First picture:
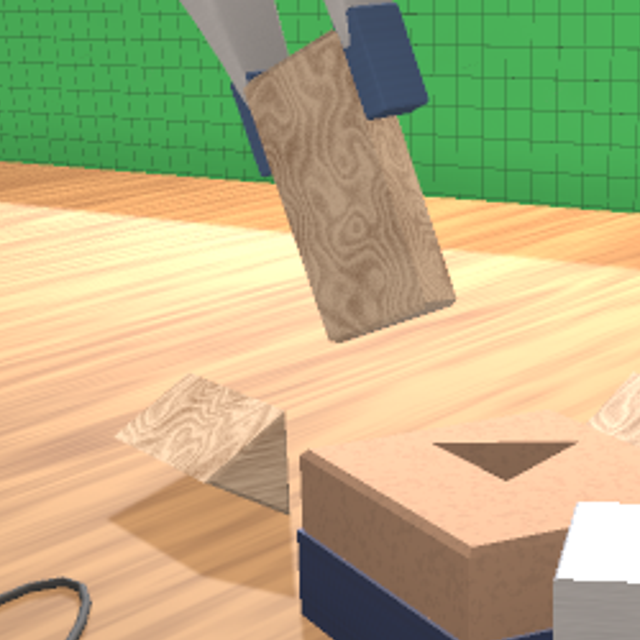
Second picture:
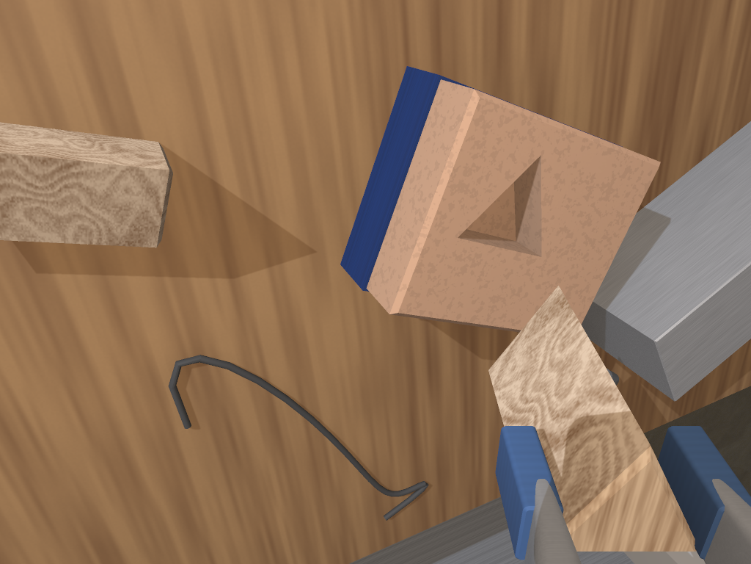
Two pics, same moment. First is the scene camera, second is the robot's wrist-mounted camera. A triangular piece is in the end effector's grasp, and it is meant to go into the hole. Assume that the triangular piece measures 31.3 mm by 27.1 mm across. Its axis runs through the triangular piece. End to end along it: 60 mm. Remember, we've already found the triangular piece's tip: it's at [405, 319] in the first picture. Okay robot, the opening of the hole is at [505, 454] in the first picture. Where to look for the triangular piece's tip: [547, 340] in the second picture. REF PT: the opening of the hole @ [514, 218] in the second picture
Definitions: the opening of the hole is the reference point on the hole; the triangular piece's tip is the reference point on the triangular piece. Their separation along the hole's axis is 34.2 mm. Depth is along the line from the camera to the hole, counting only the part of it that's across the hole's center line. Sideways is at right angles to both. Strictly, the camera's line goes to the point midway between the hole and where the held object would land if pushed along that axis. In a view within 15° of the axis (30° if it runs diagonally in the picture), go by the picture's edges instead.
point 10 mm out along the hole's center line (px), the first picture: [505, 412]
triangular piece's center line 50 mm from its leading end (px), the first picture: [331, 96]
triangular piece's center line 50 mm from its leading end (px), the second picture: [612, 482]
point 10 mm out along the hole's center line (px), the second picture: [534, 229]
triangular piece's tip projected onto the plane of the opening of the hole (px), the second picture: [480, 287]
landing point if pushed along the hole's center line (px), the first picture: [408, 469]
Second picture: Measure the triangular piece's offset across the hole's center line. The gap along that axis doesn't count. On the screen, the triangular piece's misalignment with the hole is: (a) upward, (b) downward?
(b) downward
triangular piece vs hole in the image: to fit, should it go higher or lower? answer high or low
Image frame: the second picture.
high
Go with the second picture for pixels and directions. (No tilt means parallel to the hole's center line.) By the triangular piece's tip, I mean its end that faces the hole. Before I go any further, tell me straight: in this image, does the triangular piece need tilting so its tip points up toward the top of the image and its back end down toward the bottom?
No
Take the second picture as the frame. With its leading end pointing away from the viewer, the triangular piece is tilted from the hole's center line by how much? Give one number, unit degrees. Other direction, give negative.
18
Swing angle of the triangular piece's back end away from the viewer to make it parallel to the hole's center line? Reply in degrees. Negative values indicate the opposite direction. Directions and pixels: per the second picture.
18
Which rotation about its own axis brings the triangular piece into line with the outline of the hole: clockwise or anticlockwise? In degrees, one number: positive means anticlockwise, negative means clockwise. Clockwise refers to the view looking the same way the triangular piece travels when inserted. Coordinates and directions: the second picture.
-21
